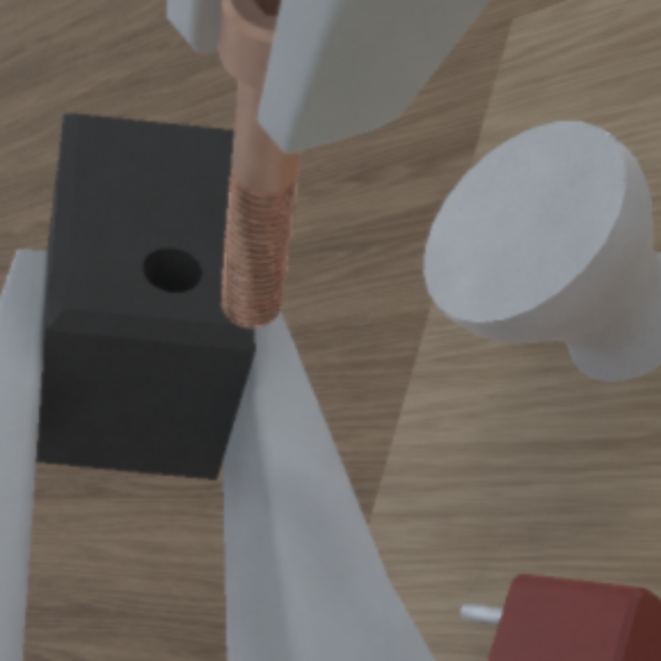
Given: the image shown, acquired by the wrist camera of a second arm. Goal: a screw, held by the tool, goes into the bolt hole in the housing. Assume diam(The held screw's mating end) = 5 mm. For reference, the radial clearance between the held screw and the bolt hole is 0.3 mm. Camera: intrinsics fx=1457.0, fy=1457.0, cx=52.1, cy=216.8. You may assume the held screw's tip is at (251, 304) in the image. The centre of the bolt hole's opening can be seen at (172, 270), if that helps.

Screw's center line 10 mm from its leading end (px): (258, 229)
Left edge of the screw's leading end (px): (221, 299)
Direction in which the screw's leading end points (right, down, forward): [0.05, 0.62, 0.78]
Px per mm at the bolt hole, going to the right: 10.8
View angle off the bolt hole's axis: 42°
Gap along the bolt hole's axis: 11 mm
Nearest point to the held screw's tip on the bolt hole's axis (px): (190, 188)
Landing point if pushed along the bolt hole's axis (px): (228, 385)
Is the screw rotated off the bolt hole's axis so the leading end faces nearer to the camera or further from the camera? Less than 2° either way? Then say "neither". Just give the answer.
Further
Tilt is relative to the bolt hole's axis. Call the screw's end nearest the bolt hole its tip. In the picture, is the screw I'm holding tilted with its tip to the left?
No
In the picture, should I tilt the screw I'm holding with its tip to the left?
Yes
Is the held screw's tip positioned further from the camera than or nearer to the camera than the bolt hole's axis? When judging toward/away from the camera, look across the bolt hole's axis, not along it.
Nearer
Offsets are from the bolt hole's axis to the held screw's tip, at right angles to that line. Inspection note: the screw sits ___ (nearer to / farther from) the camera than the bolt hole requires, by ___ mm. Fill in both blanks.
Nearer to, 12 mm
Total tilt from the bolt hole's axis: 9°
